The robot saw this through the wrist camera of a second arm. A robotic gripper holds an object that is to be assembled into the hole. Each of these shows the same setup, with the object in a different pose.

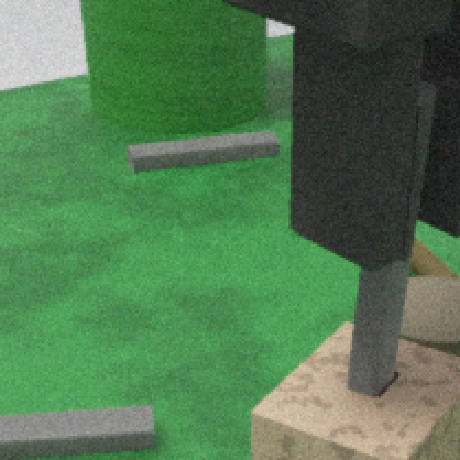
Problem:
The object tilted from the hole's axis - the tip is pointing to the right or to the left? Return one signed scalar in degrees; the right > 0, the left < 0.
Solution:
-2

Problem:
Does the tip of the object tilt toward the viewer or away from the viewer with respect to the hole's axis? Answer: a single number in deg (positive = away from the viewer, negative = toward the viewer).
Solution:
-3

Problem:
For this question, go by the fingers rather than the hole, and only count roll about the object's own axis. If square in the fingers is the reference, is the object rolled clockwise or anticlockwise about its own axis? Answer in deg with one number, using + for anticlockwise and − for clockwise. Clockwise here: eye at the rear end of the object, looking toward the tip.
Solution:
19

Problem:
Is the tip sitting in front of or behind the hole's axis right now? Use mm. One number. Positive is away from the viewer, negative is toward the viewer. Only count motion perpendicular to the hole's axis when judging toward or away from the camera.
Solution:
-2
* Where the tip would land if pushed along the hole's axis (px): (369, 386)
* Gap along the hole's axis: 1 mm

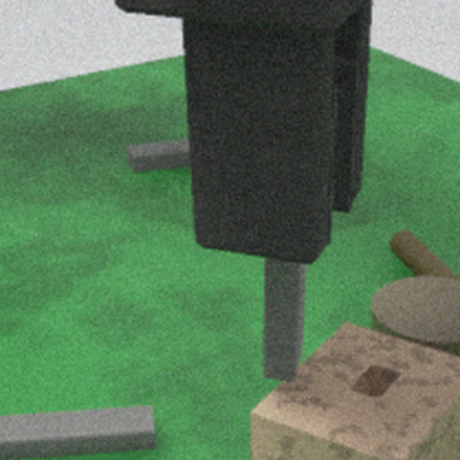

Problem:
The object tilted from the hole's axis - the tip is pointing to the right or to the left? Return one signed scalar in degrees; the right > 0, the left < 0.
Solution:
-1

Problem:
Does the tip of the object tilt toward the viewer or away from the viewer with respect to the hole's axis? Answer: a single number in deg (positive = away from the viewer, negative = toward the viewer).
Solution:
4

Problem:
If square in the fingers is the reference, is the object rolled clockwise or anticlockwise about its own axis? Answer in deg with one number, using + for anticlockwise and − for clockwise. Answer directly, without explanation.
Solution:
7

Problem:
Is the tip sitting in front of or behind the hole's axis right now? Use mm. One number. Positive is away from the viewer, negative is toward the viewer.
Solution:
-2
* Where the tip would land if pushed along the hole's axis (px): (282, 381)
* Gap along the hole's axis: 5 mm

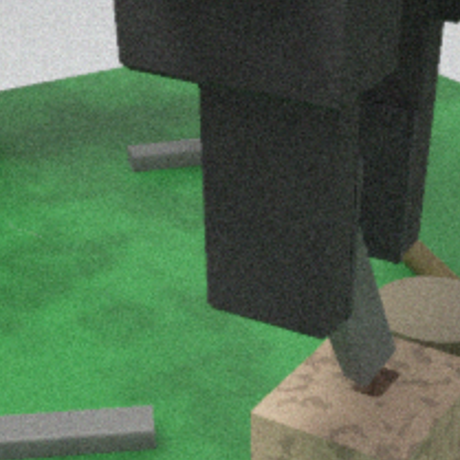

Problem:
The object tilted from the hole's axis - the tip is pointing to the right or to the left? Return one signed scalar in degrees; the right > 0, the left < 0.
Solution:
13

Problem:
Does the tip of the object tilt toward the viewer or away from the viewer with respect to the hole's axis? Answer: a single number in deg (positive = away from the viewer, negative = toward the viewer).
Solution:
26

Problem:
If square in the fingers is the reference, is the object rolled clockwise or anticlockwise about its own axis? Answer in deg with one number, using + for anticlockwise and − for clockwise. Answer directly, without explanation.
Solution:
-17

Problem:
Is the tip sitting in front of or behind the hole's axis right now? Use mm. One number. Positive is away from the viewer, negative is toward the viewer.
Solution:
-1
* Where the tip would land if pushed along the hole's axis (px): (367, 382)
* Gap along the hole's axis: 5 mm

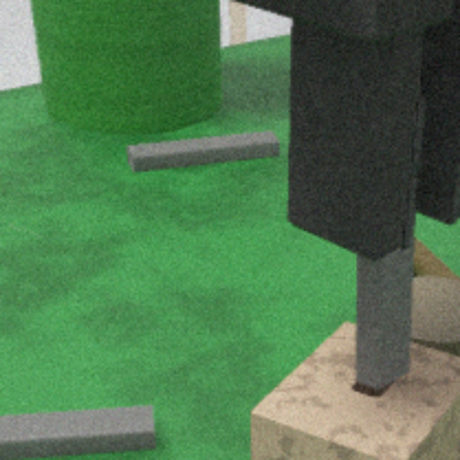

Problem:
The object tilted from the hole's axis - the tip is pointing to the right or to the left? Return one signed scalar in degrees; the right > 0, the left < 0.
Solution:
4

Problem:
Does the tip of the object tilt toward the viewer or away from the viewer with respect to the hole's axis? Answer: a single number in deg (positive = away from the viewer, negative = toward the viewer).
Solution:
-7

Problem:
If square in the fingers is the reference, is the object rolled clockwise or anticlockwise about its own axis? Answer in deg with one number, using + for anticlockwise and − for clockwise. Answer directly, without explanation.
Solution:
0

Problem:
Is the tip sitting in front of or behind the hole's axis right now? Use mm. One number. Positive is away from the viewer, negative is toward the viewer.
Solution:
0
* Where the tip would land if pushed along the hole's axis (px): (382, 382)
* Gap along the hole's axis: 2 mm

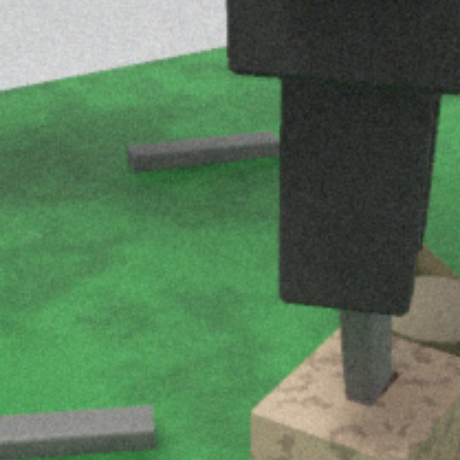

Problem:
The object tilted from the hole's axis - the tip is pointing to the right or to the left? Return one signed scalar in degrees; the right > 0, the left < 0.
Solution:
6

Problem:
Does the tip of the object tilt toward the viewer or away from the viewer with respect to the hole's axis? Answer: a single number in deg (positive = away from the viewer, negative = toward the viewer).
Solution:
12

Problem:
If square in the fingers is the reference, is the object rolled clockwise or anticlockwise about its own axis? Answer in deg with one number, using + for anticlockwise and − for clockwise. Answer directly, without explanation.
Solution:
-16

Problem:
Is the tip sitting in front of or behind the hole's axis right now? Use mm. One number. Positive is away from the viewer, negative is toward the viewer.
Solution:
-4
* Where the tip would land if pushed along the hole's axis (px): (368, 390)
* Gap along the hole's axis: 2 mm

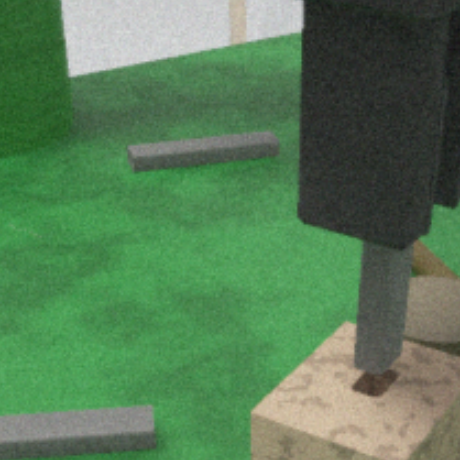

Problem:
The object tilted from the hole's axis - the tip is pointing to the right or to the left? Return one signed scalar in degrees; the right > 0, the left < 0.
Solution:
0

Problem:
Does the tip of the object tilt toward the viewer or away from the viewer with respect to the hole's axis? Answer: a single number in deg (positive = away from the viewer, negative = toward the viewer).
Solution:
0

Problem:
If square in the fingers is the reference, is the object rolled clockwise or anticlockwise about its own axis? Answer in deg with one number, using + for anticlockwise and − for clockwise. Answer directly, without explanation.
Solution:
0

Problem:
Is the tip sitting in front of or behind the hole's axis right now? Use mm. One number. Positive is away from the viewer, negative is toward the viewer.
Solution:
0
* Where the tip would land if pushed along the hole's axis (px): (375, 380)
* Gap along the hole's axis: 6 mm

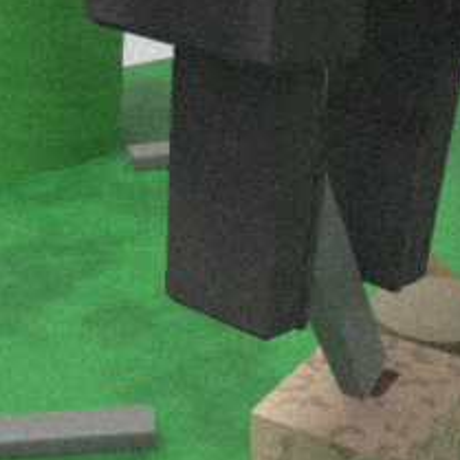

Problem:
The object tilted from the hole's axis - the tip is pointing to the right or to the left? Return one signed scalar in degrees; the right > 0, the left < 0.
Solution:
13

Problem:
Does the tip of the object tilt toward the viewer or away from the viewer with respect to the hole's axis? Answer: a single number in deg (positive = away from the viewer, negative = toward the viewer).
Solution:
29

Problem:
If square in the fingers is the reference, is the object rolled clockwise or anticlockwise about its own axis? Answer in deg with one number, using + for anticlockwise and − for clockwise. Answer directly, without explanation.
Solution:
12

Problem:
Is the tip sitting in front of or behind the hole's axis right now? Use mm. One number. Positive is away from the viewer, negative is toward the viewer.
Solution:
-4
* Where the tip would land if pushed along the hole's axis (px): (362, 390)
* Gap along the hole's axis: 4 mm
